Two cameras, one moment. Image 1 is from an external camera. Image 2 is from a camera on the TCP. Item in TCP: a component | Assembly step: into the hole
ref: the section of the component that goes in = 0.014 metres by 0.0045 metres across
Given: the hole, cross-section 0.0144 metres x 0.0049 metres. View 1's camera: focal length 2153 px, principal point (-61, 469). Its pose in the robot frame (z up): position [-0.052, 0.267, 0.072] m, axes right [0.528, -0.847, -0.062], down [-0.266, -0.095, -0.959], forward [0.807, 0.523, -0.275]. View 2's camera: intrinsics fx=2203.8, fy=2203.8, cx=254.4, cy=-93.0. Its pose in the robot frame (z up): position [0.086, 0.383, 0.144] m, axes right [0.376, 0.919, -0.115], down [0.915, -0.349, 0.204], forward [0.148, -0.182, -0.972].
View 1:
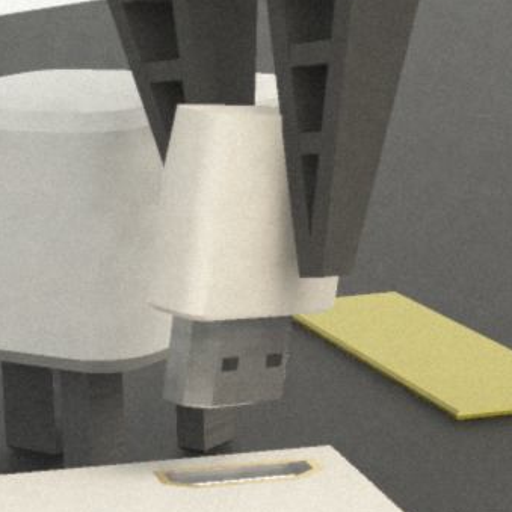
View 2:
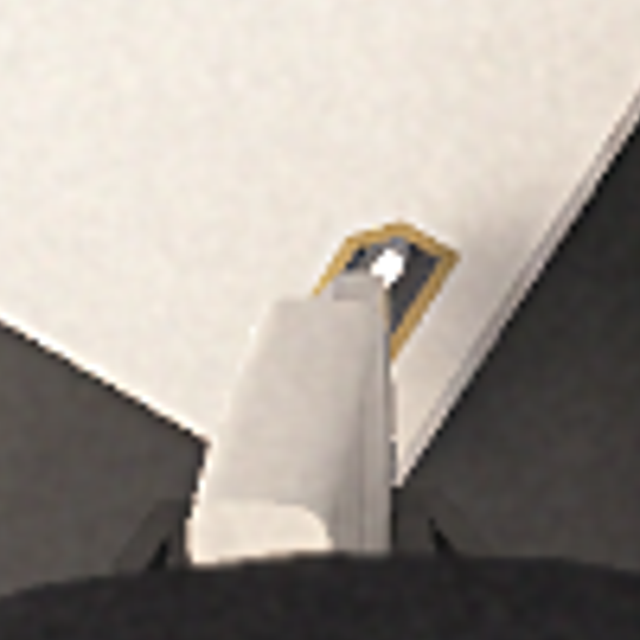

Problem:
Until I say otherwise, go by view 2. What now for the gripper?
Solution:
Swing the component's tail end 3° right and 8° toward the camera, pivoting on its tip. Twist it 32° clockwise, as seen from its tail end. Move the component 0.7 mm left and 0.6 mm away from the camera. Then guide it straight in.
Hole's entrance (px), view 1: (240, 474)
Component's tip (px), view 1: (229, 399)
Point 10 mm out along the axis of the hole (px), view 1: (238, 375)
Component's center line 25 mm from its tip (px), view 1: (263, 143)
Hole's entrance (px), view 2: (350, 330)
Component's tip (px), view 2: (355, 371)
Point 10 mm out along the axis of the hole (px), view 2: (338, 395)
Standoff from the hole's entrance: 7.5 mm
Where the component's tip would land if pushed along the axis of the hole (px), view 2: (363, 323)
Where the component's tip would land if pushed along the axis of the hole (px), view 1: (231, 473)
